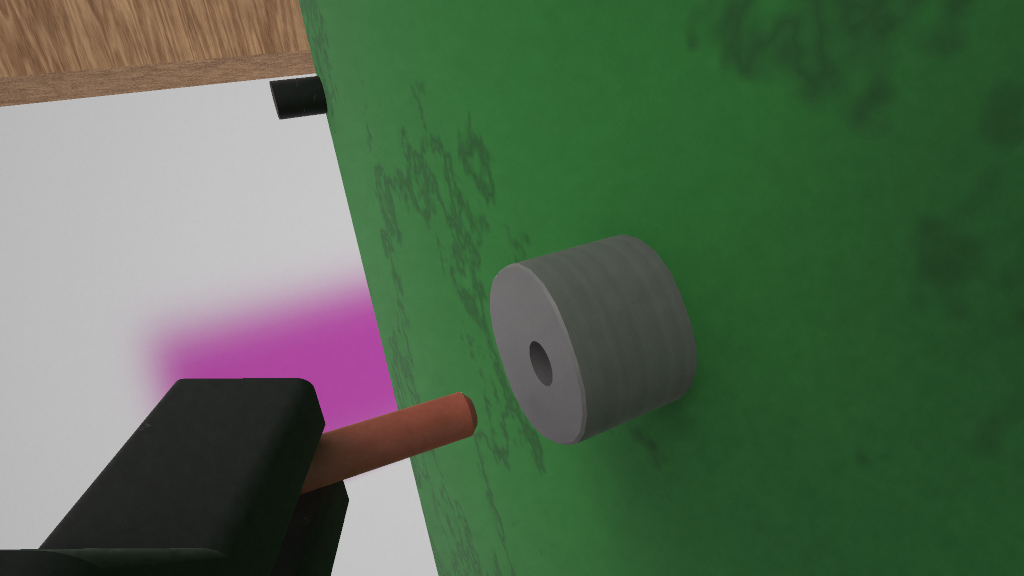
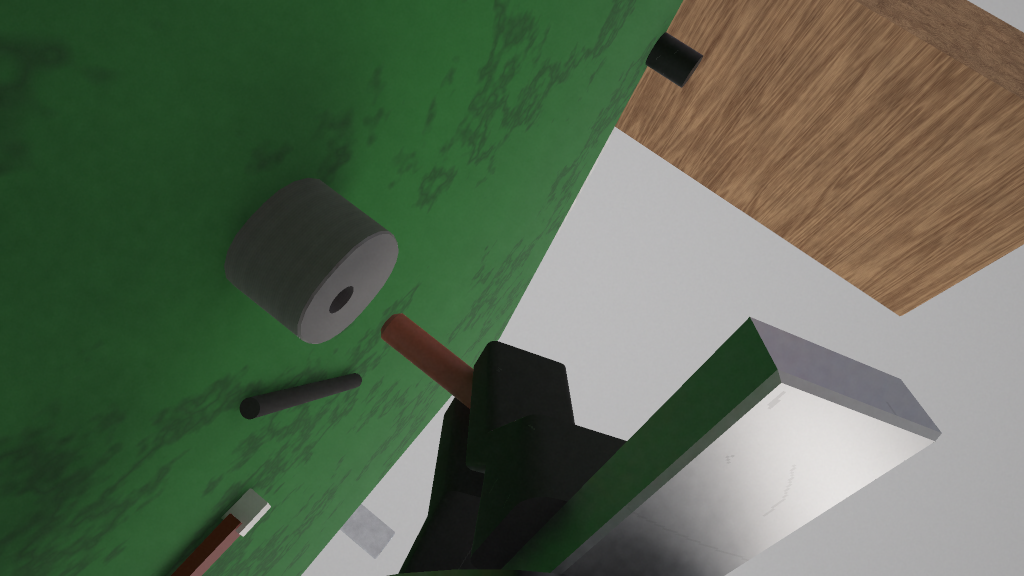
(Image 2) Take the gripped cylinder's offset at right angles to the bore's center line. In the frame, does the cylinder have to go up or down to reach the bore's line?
It has to go down in the frame.

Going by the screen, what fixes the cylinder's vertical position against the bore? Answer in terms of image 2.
Bring it lower

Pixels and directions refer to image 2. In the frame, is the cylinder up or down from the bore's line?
It's up from the line in the frame.

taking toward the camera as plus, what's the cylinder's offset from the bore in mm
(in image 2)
+3.2 mm

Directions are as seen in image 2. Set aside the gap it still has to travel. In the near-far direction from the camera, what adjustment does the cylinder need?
Move it farther from the camera.

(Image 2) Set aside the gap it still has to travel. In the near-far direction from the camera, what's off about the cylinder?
It's too near the camera.

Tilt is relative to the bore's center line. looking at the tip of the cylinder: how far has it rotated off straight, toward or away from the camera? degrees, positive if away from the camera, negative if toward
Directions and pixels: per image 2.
-3°

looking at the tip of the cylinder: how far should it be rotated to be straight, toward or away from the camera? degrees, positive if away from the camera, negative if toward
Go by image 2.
+3°
